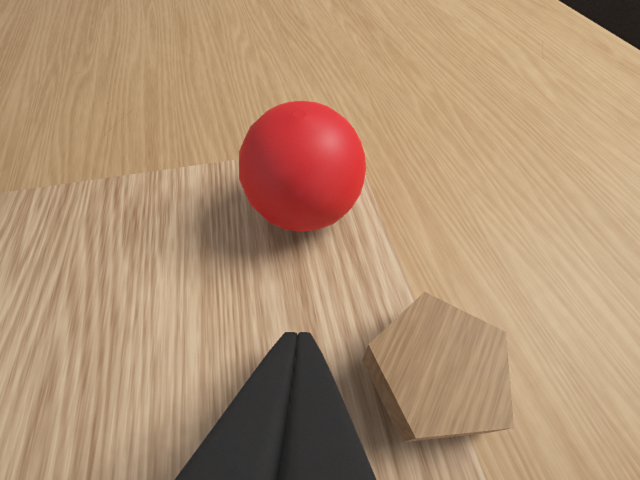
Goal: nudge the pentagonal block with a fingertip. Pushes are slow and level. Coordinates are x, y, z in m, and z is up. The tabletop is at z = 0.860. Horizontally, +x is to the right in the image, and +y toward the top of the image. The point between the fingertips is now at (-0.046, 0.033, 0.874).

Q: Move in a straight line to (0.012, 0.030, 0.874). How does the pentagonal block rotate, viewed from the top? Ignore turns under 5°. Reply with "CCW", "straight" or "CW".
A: CW

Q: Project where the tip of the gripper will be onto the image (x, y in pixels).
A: (432, 347)
